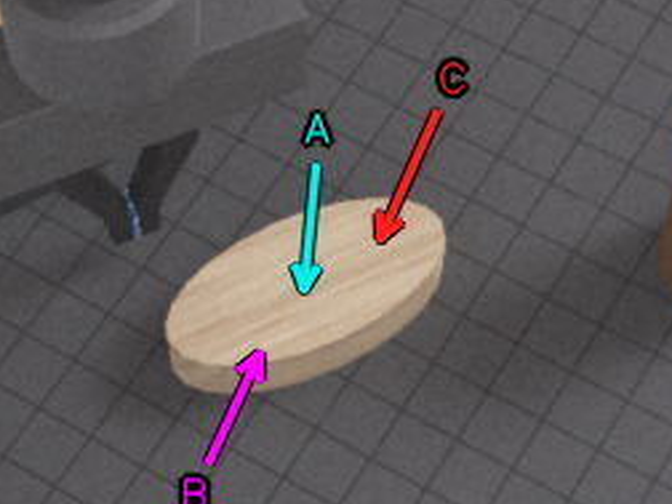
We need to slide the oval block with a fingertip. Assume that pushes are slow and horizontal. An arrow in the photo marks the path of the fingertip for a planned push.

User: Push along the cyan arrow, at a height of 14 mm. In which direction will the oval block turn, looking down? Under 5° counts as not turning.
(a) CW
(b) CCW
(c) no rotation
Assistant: c
